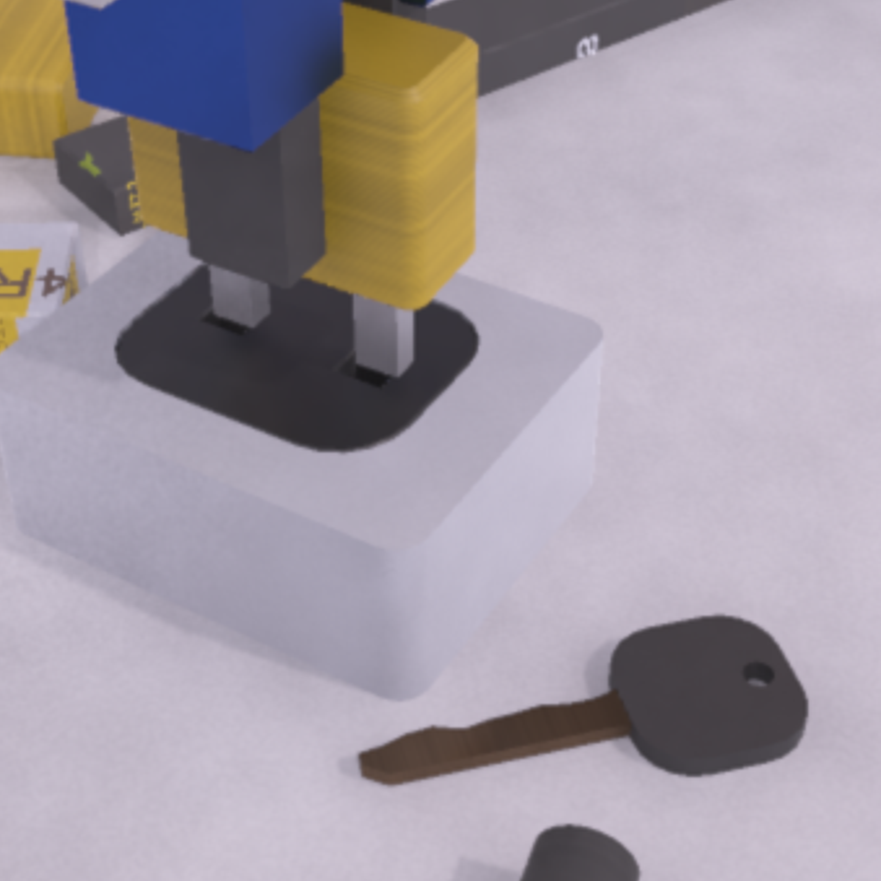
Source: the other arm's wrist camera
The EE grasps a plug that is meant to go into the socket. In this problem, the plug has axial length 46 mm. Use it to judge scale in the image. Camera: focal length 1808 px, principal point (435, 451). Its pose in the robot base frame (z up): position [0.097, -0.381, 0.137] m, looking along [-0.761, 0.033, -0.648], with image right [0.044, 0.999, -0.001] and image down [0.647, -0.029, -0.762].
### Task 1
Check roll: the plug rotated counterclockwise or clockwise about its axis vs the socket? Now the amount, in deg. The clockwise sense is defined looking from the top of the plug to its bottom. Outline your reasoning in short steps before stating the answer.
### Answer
Across its bottom, its midline runs from (223, 309) to (405, 372)
Matched to the socket, that would run from (225, 307) to (403, 374)
So it's rolled about 2° counterclockwise
=> Counterclockwise, 2 degrees
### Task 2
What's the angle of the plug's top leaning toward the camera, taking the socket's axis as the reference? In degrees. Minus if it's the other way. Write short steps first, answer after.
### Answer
If it were straight, the plug would be seen about 53° from end-on
It's seen about 53° from end-on
Its top leans 53 - 53 = 0°
=> 0
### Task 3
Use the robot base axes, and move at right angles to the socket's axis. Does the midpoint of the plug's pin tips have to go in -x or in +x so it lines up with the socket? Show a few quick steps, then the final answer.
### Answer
Move right ≈ -2.0 mm, along [-0.05, 1.00, 0.00]
Move away from the camera ≈ 2.0 mm, along [-1.00, -0.05, 0.00]
x: -2.0 × -0.05 + 2.0 × -1.0 = -1.9 mm
=> -x
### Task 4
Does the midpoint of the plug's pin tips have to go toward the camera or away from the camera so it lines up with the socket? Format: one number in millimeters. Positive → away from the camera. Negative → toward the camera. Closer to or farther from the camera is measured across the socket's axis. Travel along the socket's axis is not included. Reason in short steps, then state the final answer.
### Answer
Bottom at (312, 340), socket at (297, 342)
Gap along the axis ≈ 1.7 mm
Pushed straight in, it lands at (313, 350)
Its miss has a component of 9.1 px toward the camera
Scale that way ≈ 4.53 px/mm
Offset = 9.1 / 4.53 = 2.0 mm
=> 2.0
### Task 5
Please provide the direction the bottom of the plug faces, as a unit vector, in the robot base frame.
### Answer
[-0.01, 0.00, -1.00]
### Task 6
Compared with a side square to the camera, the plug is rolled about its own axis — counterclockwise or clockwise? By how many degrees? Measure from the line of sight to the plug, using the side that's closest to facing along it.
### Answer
Clockwise, 34 degrees
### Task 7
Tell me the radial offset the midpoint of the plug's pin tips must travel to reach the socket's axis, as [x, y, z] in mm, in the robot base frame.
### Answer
[-1.9, -2.1, 0.0]
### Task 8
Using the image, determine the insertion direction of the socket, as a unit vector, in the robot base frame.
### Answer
[0.00, 0.00, -1.00]
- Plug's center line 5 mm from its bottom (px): (310, 309)
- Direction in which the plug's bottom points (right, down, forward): [0.00, 0.75, 0.66]
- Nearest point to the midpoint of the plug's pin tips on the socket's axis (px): (296, 331)
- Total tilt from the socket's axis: 1 degree
